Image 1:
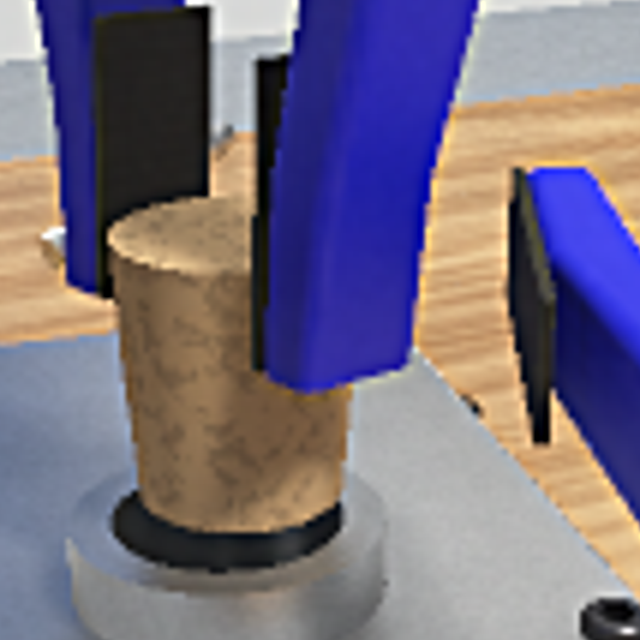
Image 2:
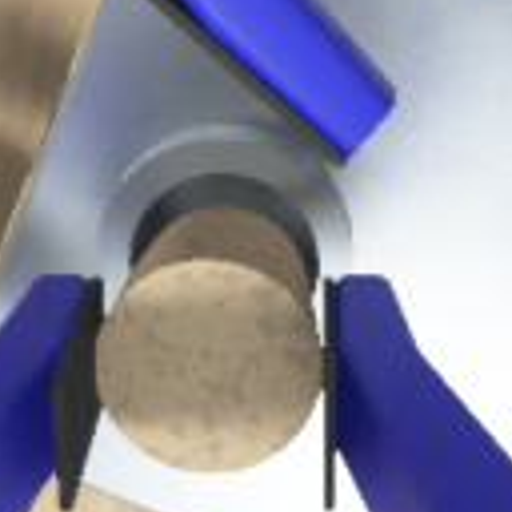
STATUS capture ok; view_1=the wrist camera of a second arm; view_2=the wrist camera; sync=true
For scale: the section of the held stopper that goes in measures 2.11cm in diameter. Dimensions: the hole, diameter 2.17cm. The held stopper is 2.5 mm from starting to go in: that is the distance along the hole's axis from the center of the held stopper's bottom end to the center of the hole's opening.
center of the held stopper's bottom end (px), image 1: (241, 486)
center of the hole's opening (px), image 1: (228, 516)
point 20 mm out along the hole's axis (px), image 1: (222, 313)
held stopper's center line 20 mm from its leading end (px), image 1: (236, 283)
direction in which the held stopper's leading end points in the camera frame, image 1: [0.00, 0.94, 0.33]
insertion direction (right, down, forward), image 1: [0.00, 0.94, 0.33]
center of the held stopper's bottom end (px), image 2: (223, 288)
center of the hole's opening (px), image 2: (224, 266)
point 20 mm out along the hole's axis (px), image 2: (212, 328)
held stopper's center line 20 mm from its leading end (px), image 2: (212, 352)
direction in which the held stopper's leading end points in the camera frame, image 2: [0.00, -0.37, 0.93]
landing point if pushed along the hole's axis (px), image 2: (225, 281)
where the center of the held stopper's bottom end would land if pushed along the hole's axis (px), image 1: (242, 510)
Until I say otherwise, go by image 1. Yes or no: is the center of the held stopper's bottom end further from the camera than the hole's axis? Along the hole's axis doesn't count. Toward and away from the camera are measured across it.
yes
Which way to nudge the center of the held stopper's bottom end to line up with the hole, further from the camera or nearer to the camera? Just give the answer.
nearer
